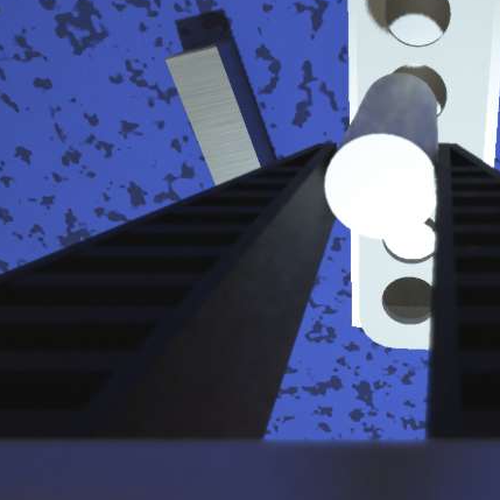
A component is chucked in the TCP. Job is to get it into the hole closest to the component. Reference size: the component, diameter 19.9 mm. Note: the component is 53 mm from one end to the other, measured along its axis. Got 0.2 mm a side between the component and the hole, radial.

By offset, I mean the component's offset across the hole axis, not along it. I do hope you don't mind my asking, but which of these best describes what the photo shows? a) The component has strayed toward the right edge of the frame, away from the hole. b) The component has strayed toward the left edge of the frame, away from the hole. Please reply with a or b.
b
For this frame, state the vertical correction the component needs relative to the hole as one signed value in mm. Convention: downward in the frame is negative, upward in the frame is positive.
-3.6 mm
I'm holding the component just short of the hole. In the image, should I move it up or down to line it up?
down
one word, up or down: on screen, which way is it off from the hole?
up
